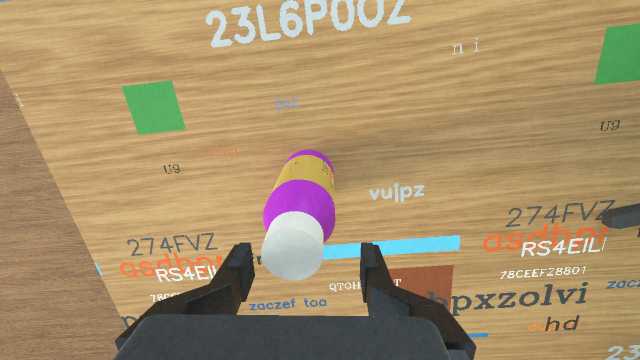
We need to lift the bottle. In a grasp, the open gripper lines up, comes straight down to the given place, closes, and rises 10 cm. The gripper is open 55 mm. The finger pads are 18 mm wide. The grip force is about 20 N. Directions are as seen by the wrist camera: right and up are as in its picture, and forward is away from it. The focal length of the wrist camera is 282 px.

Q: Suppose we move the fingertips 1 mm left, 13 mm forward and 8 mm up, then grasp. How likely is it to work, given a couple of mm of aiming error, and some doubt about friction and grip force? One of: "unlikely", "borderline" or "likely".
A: borderline
